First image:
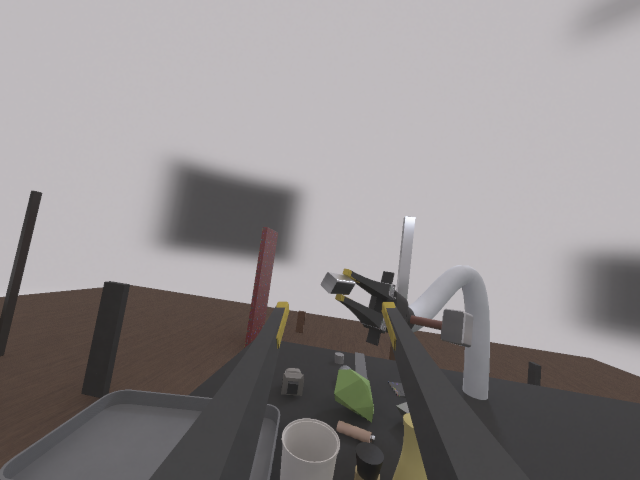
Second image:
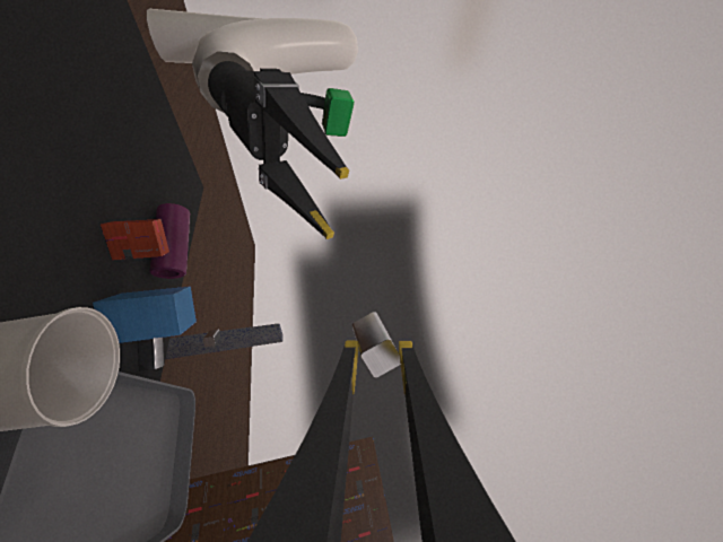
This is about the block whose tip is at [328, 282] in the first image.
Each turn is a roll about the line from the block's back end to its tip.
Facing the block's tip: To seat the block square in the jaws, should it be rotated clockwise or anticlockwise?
Anticlockwise
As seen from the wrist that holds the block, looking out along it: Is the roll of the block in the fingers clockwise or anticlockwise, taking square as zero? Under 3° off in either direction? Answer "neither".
Anticlockwise
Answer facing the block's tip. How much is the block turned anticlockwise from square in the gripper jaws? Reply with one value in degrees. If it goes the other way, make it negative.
-26
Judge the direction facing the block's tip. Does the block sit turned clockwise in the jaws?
Yes
